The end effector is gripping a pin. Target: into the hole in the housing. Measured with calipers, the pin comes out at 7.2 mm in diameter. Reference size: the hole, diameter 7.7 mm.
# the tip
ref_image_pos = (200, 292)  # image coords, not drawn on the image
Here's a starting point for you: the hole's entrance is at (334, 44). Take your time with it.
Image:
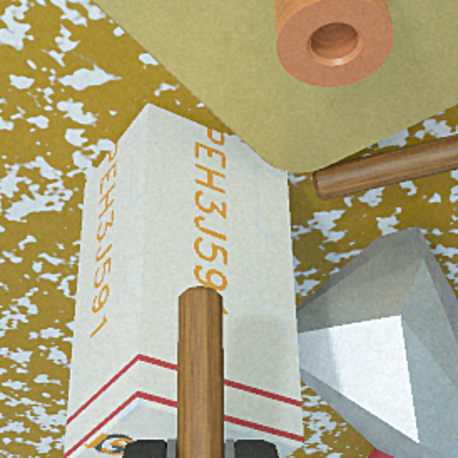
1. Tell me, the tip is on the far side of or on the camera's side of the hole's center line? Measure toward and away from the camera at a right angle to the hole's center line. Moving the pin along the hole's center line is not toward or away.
far side

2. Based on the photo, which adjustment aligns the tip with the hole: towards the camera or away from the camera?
towards

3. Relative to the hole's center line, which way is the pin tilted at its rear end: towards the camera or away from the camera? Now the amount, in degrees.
away, 11°

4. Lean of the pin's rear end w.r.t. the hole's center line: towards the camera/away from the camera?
away

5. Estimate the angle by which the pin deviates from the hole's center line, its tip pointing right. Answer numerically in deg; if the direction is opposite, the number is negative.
+1

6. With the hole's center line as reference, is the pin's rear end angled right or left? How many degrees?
left, 1°

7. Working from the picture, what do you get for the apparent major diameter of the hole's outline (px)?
49 px

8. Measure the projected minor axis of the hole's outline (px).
36 px

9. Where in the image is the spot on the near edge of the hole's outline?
(335, 25)

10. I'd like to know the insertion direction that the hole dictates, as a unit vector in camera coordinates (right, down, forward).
[0.00, -0.84, 0.54]

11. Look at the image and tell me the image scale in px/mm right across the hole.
6.3

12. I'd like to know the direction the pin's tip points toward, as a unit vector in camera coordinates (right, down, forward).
[0.00, -0.93, 0.36]

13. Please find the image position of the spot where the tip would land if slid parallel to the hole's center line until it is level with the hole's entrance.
(200, 135)

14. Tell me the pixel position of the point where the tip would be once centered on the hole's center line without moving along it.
(352, 209)
